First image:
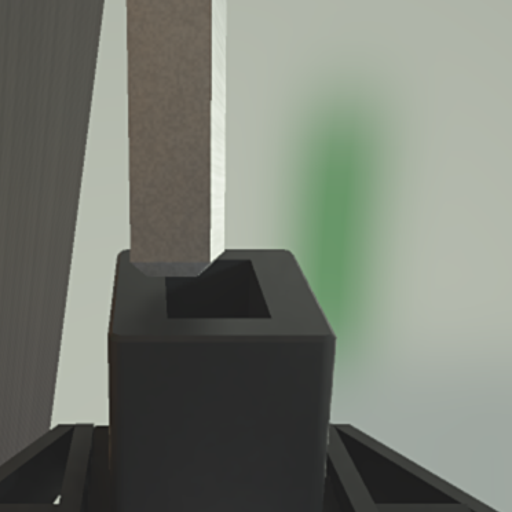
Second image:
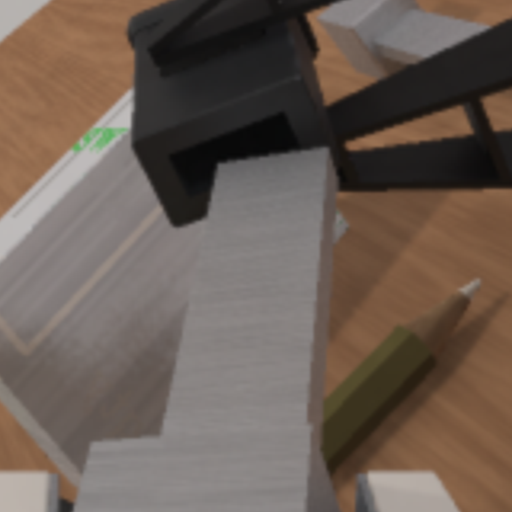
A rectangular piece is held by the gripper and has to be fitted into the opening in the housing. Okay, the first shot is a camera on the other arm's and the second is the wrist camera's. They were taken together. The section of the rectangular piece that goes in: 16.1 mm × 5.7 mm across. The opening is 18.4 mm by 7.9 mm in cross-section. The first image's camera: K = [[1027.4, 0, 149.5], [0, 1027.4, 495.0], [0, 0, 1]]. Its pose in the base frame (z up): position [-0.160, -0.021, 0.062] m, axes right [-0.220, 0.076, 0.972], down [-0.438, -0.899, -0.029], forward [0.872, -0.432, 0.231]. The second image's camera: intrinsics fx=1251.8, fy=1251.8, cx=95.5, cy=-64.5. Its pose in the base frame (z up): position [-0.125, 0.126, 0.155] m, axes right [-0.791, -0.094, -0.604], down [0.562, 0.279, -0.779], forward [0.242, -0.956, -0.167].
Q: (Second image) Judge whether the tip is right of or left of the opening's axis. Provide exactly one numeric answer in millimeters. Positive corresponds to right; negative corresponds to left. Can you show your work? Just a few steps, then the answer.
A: Tip at (278, 167), opening at (235, 155)
Gap along the axis ≈ 2.7 mm
Pushed straight in, it lands at (276, 158)
Its miss has a component of 39.9 px right
Scale that way ≈ 6.85 px/mm
Offset = 39.9 / 6.85 = 5.8 mm
So: +5.8
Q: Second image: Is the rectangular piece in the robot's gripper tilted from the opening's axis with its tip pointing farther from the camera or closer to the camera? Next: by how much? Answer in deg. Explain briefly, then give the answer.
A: If it were straight, the rectangular piece would be seen about 31° from end-on
It's seen about 35° from end-on
Its back end leans 35 - 31 = 4° farther from the camera, so its tip points closer to the camera
So: closer, 4 deg
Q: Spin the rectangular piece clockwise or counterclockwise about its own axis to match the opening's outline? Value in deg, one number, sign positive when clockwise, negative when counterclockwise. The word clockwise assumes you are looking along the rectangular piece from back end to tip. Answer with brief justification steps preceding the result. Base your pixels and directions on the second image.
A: Across its tip, its midline runs from (231, 174) to (325, 160)
Matched to the opening, that would run from (233, 179) to (324, 155)
So it's rolled about 7° clockwise
So: -7
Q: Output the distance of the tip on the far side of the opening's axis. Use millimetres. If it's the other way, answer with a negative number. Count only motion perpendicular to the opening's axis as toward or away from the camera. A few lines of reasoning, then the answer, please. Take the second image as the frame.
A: The second image: tip at (278, 167), opening at (235, 155)
The first image: tip at (181, 270), opening at (212, 286)
Let g be the gap along the axis, d the offset away from the second image's camera, and s the offset to the right in the second image
s ≈ 5.8 mm
In the second image it looks 2.3 mm out along the axis: 0.5 g + 0.87 d - 0.03 s = 2.3
In the first image it looks 1.2 mm out along the axis: 0.97 g + 0.05 d - 0.26 s = 1.2
Solving: g = 2.7 mm, d = 1.3 mm
So: +1.3
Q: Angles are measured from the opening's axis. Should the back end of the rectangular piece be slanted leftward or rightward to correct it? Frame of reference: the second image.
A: It should be slanted rightward.
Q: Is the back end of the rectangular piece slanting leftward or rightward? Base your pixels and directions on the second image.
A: It slants leftward.
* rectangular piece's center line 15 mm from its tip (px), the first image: (181, 62)
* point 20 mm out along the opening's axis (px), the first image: (220, 23)
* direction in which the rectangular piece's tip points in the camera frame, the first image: [0.01, 0.96, 0.28]
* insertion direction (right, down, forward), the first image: [0.00, 0.89, 0.45]
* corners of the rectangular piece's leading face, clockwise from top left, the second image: (228, 164), (322, 150), (328, 170), (234, 184)
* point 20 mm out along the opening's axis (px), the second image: (244, 231)
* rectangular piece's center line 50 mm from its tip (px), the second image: (241, 431)
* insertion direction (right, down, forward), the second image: [0.05, -0.34, 0.94]
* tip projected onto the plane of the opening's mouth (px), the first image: (181, 304)
